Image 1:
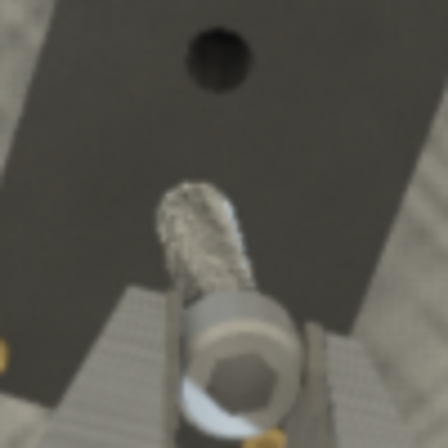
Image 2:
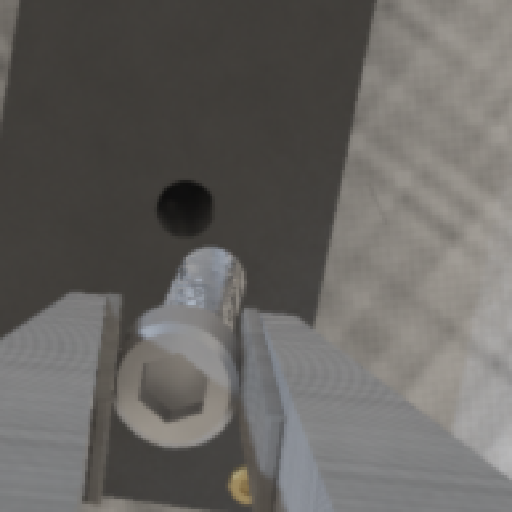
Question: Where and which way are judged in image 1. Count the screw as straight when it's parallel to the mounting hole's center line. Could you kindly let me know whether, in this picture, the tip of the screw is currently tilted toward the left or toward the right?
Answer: The tip is tilted toward the left.
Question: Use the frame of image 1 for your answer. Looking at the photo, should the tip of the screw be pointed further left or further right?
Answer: It should be pointed further right.
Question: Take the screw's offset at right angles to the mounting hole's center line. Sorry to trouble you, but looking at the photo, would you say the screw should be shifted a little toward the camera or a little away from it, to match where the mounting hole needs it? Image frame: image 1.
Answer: toward
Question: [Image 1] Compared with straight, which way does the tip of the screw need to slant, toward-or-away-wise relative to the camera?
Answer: Away from the camera
